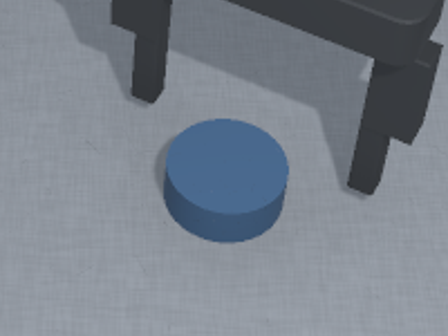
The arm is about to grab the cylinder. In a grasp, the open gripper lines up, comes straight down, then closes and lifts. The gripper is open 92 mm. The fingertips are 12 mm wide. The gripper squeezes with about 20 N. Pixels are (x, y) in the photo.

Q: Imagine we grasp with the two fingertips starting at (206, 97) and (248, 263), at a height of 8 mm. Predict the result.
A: It's held firmly, and lifts cleanly.
